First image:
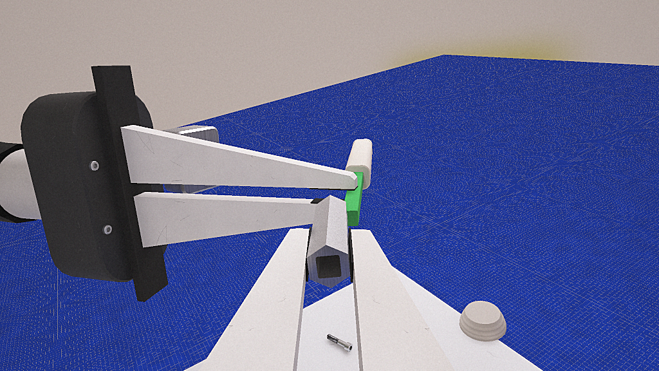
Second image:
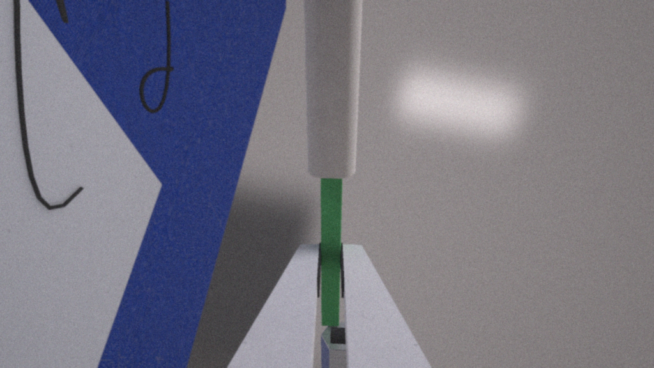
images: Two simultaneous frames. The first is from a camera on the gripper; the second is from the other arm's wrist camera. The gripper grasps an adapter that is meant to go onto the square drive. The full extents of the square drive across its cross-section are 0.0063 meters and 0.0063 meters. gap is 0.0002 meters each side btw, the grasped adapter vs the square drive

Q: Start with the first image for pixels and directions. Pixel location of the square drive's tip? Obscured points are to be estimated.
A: [350, 218]

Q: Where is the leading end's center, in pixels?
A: [331, 211]

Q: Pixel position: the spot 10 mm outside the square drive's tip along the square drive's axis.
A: [348, 227]

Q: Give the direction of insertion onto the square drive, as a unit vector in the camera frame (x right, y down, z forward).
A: [0.11, -0.27, 0.96]

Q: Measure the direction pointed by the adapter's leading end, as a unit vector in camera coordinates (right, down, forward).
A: [0.02, -0.26, 0.96]

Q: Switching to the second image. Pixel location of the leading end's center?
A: [339, 335]

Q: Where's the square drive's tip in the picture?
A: [330, 319]

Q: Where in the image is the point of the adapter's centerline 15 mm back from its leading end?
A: [339, 359]

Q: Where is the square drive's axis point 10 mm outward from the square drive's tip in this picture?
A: [330, 337]

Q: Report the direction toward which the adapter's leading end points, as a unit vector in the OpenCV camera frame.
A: [0.00, -0.82, -0.58]

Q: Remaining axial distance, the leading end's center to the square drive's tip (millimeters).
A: 1 mm

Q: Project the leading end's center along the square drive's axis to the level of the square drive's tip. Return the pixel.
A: [339, 334]

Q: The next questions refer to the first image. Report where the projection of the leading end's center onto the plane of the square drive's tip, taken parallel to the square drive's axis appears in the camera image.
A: [332, 210]

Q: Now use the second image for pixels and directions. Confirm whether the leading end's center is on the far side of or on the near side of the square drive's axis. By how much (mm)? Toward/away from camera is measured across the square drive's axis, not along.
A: Near side, 7 mm

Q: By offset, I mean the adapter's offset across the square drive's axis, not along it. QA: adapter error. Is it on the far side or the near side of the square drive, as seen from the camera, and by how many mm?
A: Near side, 7 mm

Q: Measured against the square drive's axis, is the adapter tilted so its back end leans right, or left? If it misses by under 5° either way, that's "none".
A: none

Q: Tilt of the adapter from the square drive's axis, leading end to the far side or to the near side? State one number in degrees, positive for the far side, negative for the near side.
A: -5

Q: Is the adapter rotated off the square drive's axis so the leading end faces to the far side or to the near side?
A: Near side
